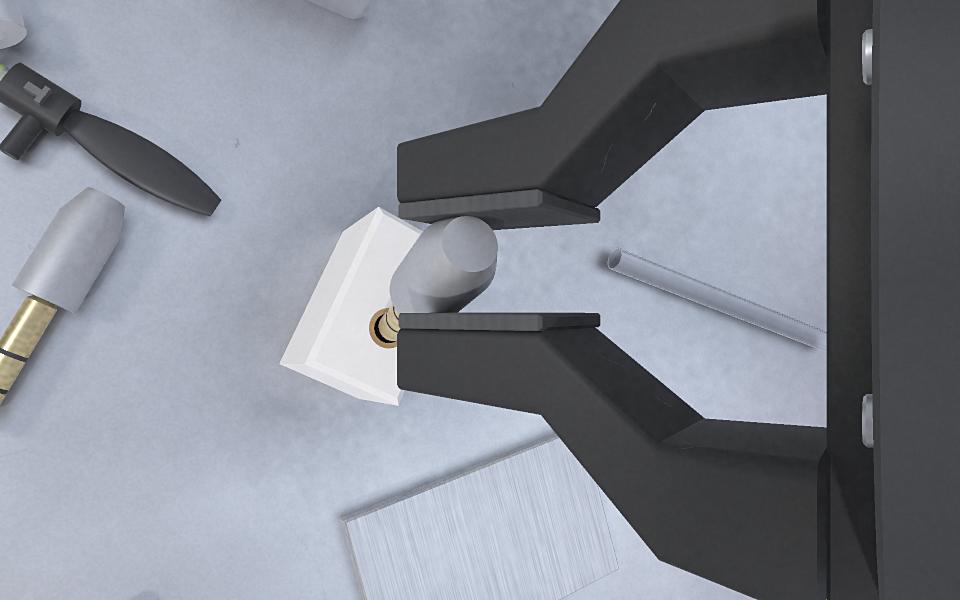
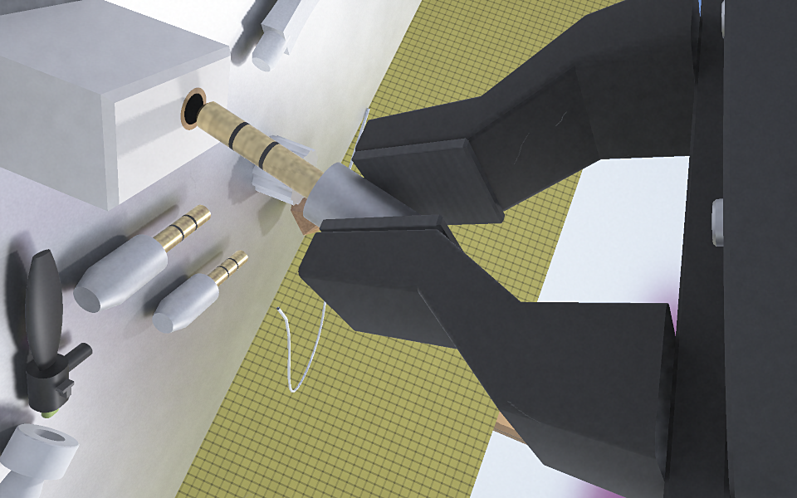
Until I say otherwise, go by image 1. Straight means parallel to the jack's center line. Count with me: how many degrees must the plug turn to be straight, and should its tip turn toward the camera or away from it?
5 degrees, toward the camera.
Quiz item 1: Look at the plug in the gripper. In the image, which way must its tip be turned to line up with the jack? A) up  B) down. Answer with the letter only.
A
